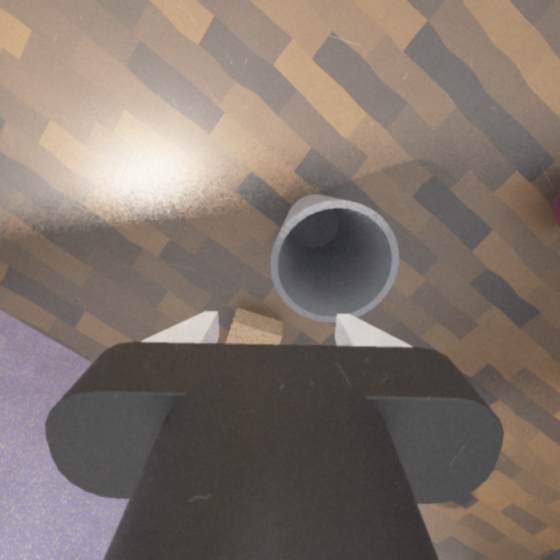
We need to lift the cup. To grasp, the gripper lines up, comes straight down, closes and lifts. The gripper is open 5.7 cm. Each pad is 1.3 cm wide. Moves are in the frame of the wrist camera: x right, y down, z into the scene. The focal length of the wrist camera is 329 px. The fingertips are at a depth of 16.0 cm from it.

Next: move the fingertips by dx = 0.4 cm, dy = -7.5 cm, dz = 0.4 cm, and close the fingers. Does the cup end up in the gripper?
No
